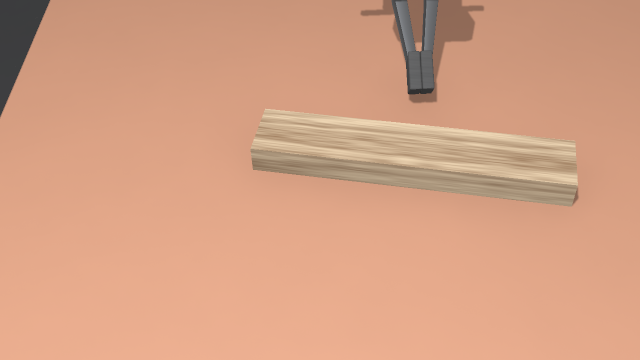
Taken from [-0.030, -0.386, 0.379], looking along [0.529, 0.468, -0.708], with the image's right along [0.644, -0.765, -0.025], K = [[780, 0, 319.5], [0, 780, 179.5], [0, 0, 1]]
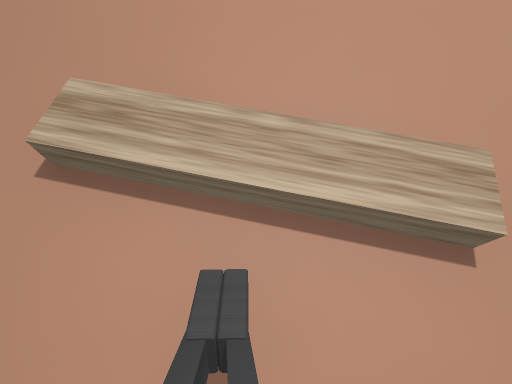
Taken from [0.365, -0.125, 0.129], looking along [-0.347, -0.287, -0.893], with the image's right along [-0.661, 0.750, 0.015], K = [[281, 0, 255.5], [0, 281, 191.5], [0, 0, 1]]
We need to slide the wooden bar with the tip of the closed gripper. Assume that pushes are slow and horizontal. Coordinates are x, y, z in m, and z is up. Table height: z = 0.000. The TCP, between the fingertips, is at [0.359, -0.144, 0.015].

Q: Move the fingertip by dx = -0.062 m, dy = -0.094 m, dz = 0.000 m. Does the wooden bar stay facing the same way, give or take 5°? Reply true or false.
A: false

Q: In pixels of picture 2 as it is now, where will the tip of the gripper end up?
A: [181, 82]

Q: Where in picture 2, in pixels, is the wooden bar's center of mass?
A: [258, 157]

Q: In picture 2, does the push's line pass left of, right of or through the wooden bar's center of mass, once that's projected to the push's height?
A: Left of it
